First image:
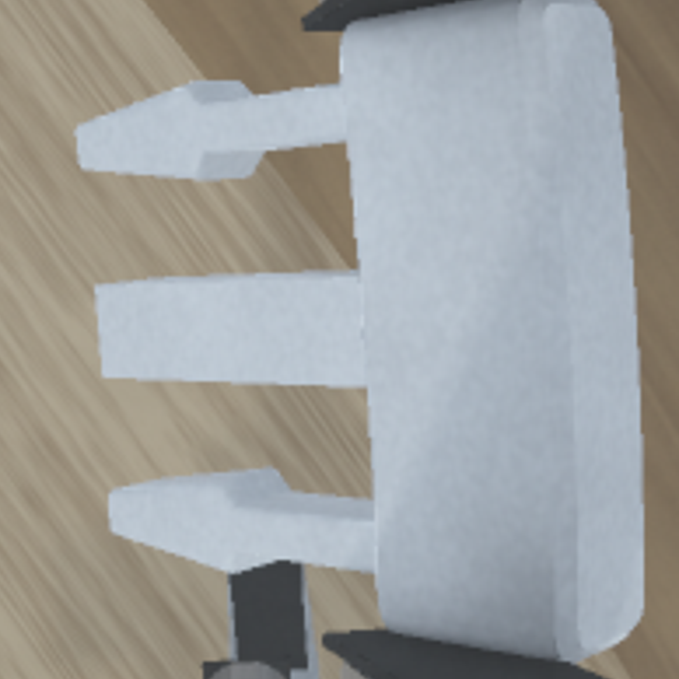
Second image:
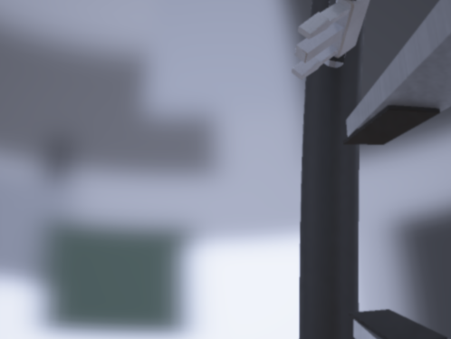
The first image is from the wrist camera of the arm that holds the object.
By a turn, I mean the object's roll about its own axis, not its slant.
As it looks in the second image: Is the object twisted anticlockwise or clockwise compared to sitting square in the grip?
clockwise
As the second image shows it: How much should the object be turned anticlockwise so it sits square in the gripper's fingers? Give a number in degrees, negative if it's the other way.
5.1
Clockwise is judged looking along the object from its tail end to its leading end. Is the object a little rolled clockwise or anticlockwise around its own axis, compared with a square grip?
anticlockwise
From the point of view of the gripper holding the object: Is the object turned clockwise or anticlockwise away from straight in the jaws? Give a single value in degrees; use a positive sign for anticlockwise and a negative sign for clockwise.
5.1
